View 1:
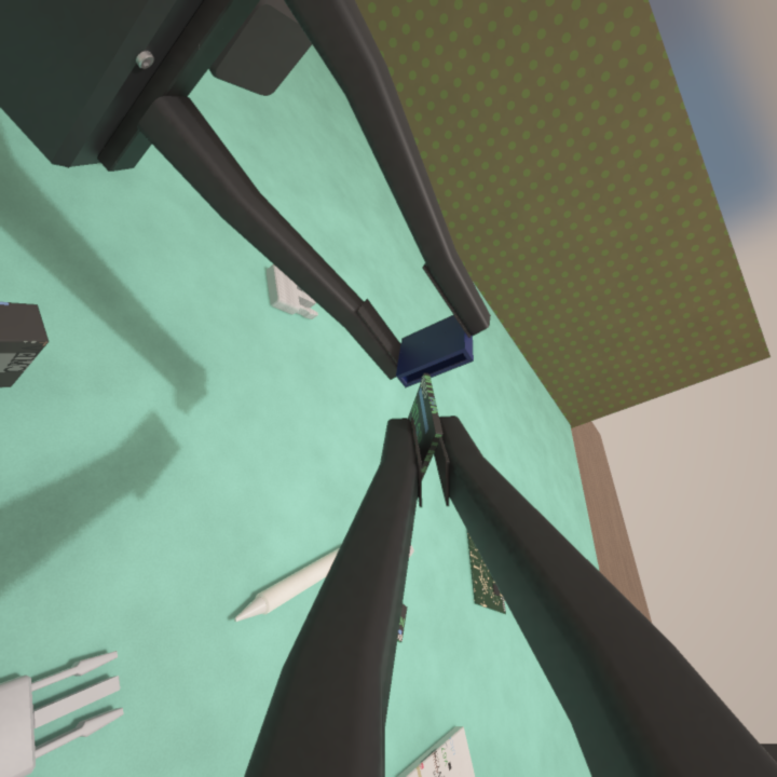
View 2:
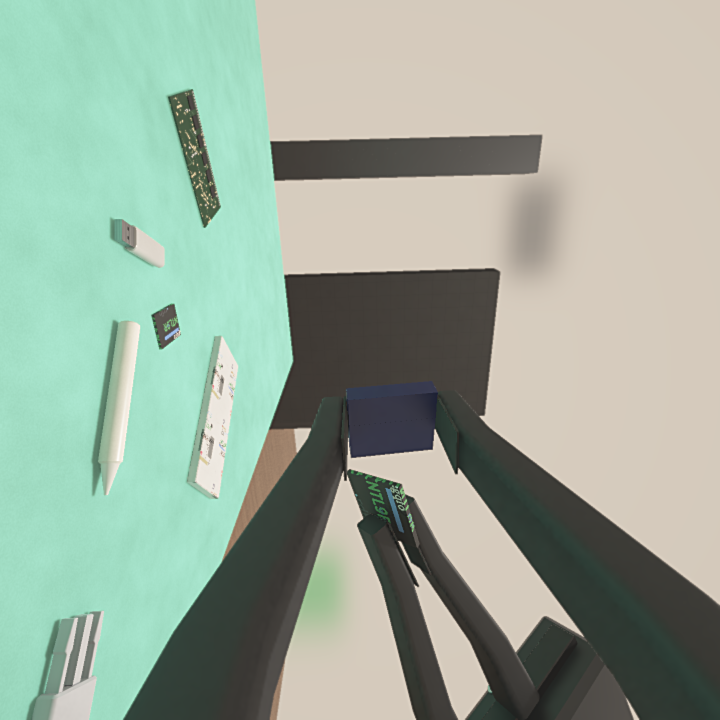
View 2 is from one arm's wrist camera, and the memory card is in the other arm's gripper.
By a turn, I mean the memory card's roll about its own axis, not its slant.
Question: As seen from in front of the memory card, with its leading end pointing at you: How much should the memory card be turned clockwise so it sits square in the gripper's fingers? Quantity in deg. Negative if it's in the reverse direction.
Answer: +18
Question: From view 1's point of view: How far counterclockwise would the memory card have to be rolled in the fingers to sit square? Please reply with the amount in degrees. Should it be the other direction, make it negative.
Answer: +18
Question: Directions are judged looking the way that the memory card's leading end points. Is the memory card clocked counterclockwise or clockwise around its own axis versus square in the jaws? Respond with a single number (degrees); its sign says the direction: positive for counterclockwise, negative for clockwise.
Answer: -18
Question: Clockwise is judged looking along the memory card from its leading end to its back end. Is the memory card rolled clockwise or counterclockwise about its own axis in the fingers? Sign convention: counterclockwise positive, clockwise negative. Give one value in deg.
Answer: +18
